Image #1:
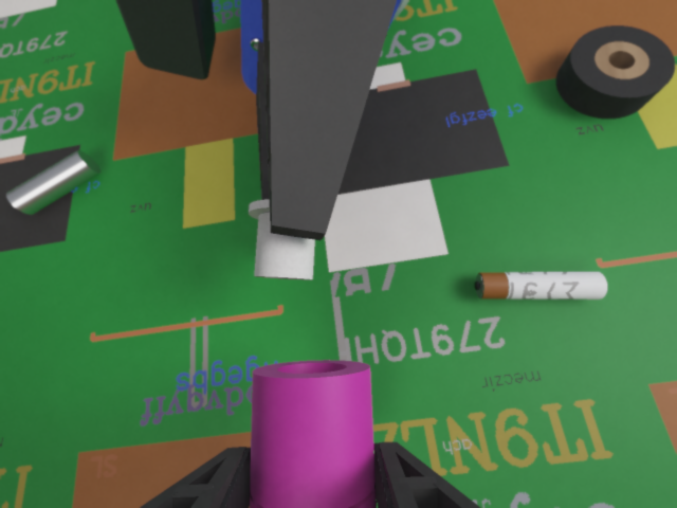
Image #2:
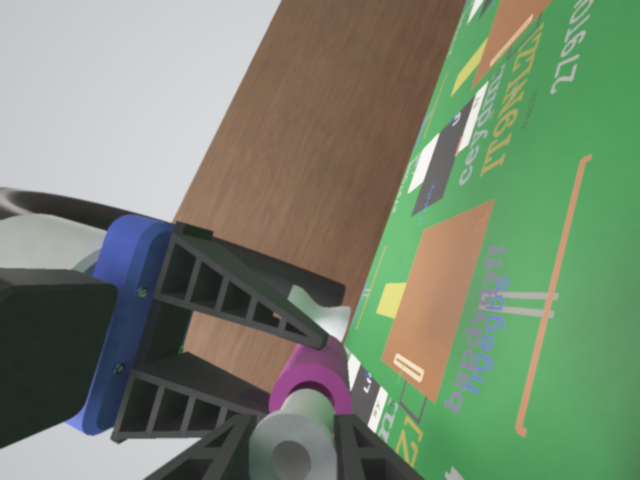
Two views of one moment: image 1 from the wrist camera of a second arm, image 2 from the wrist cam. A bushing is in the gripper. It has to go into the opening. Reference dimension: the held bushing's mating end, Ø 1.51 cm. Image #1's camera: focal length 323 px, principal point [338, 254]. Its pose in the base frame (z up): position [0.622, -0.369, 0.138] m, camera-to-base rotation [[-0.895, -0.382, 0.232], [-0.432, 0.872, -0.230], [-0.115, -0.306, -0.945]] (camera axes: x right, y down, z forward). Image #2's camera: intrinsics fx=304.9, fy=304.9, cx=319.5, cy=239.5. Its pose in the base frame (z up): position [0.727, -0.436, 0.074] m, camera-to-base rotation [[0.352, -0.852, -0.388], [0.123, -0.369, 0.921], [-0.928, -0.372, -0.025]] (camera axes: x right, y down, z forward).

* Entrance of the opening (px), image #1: [312, 367]
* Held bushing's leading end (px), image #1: [283, 278]
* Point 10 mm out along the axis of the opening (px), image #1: [311, 326]
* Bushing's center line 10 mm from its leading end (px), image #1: [286, 240]
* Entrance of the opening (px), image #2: [310, 406]
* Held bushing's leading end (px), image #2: [308, 417]
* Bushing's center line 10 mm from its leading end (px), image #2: [299, 438]
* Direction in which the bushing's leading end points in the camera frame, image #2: [0.16, 0.04, 0.99]
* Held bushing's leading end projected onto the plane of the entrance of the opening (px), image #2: [314, 385]
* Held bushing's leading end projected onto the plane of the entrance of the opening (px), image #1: [283, 368]
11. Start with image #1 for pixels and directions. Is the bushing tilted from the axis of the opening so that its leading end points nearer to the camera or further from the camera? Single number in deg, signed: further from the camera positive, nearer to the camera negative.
5
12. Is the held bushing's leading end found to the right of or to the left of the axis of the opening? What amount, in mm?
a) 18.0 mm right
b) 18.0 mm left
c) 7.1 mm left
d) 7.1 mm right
c
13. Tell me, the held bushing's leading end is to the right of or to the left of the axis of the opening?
Left
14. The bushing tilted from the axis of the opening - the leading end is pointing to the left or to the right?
Left
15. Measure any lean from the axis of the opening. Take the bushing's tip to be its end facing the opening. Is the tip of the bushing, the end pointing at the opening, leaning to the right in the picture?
No
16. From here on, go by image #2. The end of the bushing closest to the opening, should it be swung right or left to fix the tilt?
It should be swung left.
